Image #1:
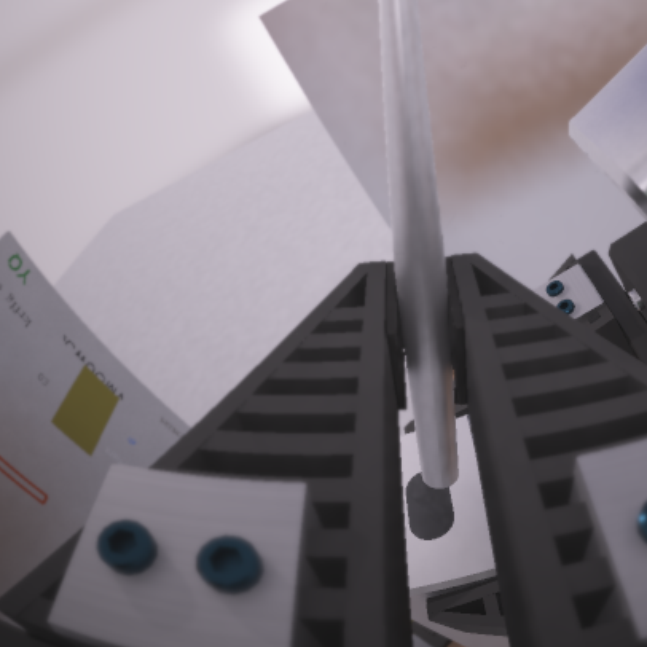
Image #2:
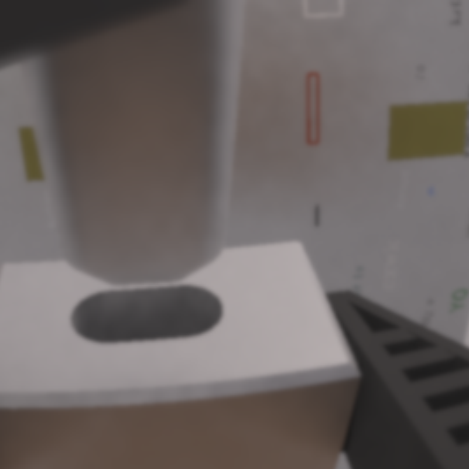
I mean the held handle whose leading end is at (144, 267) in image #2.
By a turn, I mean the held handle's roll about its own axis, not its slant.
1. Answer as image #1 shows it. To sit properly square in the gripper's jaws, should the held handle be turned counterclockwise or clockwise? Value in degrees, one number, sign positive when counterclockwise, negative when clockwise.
-2
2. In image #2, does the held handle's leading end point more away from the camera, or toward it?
away
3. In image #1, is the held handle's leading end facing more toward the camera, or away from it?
away
